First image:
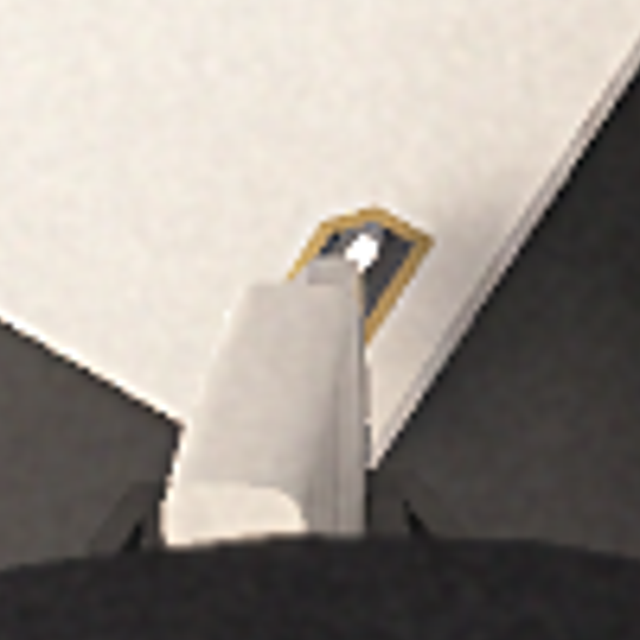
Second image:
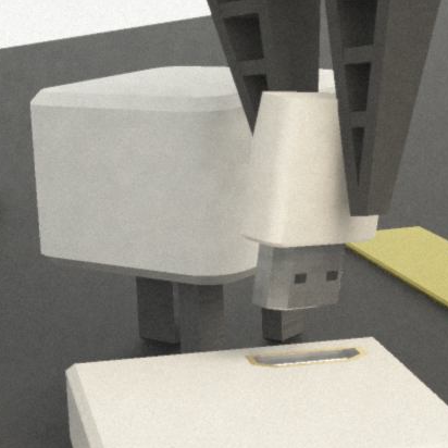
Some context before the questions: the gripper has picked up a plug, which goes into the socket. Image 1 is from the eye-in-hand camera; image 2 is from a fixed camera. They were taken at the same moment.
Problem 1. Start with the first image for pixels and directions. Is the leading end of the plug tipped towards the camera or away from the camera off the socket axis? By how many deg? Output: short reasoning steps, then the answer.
Leading end at (329,355)
10 mm back along its center line: (303,447)
If it were straight, that would be at (317,427)
The difference has a component of 23.5 px away from the camera
At about 16.18 px/mm, that's 23.5 / 16.18 = 1.5 mm
Its tail end leans asin(1.5 / 10) = 9° that way, so its leading end points towards the camera
Final answer: towards, 9°

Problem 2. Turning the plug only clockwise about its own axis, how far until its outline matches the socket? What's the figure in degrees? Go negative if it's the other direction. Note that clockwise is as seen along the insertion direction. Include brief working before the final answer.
Across its leading end, its midline runs from (293,353) to (366,356)
Matched to the socket, that would run from (298,336) to (361,373)
So it's rolled about 32° counterclockwise
Final answer: 32

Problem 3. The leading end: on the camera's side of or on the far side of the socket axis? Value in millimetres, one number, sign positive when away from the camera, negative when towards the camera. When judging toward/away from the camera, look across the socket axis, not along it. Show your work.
The first image: leading end at (329,355), socket at (325,314)
The second image: leading end at (300,304), socket at (308,357)
Let g be the gap along the axis, d the offset away from the first image's camera, and s the offset to the right in the first image
s ≈ 0.7 mm
In the first image it looks 2.4 mm out along the axis: 0.39 g + 0.92 d - 0.01 s = 2.4
In the second image it looks 7.3 mm out along the axis: 0.96 g + 0.16 d + 0.23 s = 7.3
Solving: g = 7.5 mm, d = -0.6 mm
Final answer: -0.6

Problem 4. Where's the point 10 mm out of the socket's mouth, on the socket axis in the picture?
(313,378)

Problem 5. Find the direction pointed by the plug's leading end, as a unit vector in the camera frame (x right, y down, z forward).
[0.19, -0.33, 0.92]

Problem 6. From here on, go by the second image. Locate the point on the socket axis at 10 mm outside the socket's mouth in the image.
(306,286)

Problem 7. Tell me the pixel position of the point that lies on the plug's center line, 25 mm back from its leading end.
(324,119)

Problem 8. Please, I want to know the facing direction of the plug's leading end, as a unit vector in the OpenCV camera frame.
[-0.09, 0.96, 0.26]

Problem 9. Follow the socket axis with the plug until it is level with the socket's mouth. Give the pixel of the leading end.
(301,357)

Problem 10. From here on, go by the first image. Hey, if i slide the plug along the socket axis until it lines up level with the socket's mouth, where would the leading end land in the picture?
(338,307)
